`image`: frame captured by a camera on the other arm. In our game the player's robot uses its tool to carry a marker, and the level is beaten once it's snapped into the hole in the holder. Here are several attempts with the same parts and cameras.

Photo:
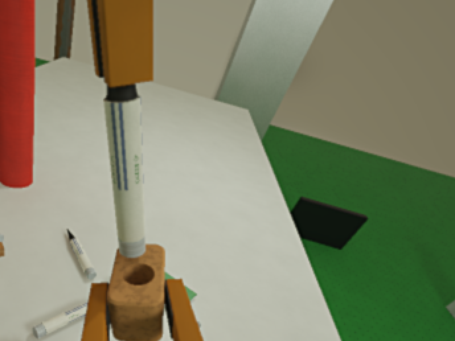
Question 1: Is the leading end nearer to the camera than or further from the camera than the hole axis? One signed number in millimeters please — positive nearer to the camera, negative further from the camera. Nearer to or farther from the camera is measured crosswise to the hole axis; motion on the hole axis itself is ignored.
-16.7
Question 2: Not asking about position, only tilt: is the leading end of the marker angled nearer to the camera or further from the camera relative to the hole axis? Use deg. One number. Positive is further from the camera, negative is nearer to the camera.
1
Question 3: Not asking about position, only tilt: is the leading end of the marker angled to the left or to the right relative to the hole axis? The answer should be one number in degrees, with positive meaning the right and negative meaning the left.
0
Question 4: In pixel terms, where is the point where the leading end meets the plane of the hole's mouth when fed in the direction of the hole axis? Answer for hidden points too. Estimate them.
(132, 254)

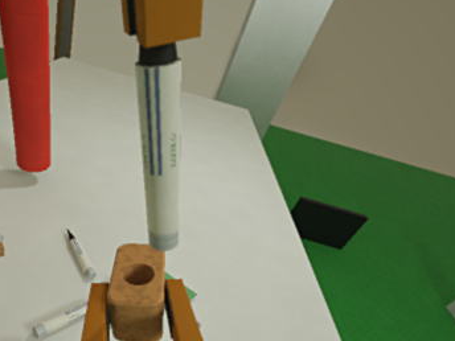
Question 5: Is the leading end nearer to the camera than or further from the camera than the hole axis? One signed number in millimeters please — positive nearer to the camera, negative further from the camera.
-3.8
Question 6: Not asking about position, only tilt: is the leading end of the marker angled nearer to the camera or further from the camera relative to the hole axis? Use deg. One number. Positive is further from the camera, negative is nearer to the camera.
5
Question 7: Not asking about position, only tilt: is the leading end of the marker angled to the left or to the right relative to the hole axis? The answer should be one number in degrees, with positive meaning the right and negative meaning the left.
2
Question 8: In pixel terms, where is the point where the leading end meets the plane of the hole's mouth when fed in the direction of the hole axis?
(163, 268)

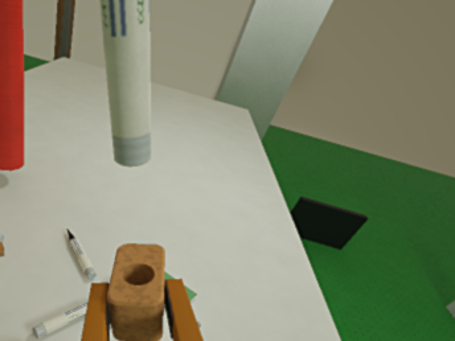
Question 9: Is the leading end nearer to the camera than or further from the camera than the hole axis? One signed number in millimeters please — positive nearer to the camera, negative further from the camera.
0.0
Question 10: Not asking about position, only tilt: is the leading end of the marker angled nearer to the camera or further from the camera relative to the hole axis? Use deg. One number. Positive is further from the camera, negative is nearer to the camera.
0
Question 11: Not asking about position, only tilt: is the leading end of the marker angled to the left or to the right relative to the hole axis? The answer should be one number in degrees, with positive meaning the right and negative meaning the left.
0
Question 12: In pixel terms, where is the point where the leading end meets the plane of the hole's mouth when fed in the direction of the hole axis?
(138, 274)

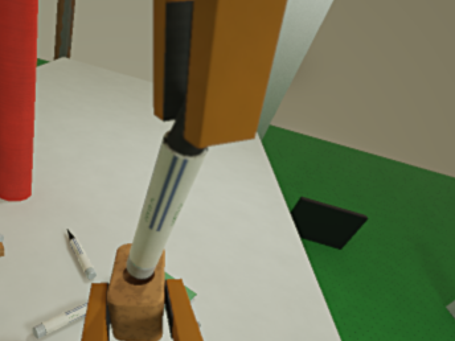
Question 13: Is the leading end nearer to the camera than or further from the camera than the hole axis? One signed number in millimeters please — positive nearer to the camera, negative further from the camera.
-2.7
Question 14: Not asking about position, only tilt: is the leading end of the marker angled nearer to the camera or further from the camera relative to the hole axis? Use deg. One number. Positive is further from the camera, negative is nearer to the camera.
18
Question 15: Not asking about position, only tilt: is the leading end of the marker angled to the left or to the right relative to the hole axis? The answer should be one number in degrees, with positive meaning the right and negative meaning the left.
-12
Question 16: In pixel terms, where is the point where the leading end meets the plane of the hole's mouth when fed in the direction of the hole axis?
(140, 270)

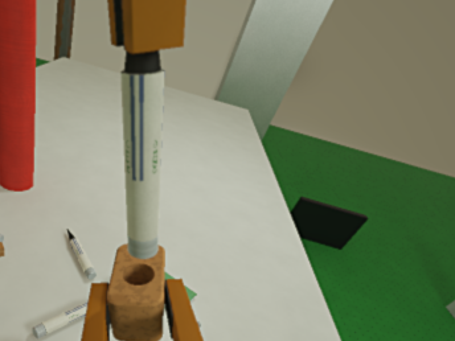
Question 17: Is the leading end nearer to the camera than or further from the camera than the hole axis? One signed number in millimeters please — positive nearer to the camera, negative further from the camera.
-1.6
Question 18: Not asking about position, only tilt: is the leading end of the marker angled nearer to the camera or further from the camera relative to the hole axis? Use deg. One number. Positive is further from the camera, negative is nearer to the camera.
0
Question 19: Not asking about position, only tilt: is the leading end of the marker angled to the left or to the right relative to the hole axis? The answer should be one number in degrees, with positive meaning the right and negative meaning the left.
-2
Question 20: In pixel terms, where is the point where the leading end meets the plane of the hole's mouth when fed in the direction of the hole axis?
(143, 271)

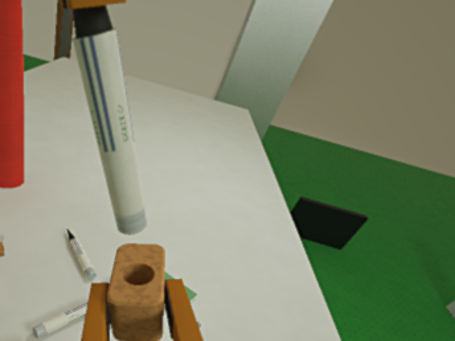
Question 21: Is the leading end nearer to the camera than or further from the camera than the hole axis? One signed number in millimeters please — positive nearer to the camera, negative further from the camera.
-6.2
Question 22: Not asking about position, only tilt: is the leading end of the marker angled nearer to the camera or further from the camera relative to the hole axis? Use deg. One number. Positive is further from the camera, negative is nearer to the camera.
1
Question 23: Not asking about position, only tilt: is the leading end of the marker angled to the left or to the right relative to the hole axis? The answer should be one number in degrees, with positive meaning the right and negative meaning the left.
6
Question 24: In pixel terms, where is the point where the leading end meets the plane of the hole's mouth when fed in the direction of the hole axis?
(134, 266)

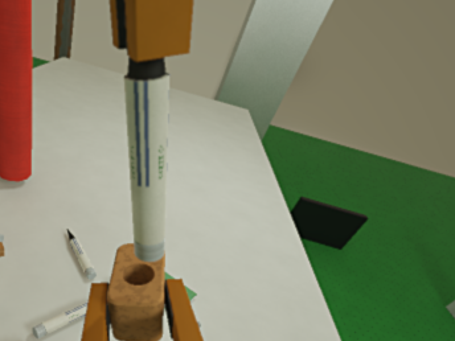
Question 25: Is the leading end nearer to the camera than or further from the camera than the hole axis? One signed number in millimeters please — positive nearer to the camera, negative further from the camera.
0.0
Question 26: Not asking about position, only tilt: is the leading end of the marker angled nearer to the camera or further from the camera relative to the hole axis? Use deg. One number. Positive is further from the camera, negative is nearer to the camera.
3
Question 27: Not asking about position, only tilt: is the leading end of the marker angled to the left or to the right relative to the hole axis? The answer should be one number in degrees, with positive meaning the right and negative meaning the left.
0
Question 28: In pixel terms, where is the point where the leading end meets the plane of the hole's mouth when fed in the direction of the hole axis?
(149, 273)

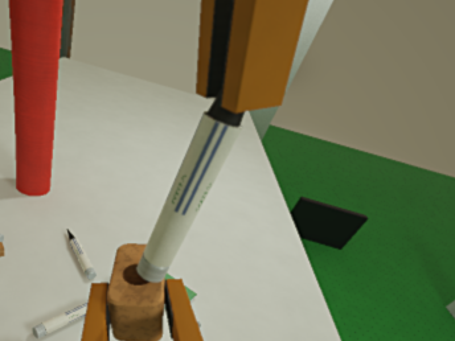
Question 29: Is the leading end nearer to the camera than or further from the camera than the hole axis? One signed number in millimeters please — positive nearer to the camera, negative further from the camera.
2.2
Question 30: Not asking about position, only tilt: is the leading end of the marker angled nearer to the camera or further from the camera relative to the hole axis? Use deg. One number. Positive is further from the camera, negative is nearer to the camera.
0
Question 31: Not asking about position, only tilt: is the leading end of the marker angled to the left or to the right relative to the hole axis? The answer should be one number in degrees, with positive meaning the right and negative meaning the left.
-20
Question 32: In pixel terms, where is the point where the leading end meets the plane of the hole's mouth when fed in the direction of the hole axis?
(150, 276)
